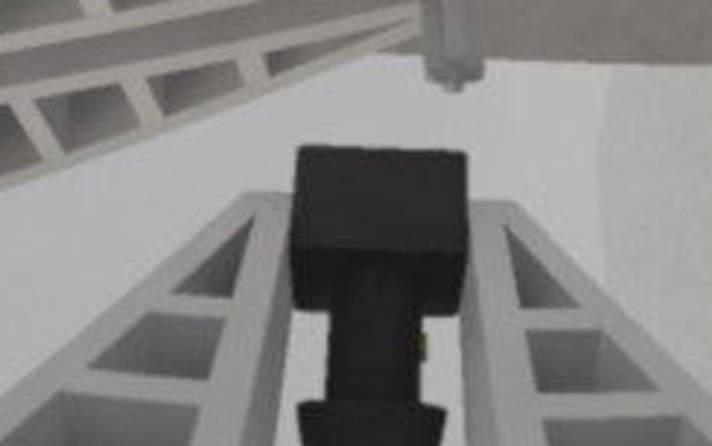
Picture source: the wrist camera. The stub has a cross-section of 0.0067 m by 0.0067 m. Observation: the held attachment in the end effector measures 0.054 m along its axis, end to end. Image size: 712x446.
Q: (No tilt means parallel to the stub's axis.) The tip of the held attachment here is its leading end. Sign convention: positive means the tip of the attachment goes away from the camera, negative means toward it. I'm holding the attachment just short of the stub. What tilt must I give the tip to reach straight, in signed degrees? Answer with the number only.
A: 3
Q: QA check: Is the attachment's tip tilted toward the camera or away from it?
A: The tip is tilted 3° toward the camera.
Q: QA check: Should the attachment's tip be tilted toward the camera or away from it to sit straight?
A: The tip should be tilted 3° away from the camera.
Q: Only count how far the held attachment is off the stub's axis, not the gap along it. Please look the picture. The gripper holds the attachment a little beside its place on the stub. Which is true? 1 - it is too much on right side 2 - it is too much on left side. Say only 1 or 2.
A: 2
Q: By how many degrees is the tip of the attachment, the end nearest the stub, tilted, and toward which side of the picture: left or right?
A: 4° to the right
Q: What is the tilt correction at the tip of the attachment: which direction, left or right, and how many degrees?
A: Left, 4°
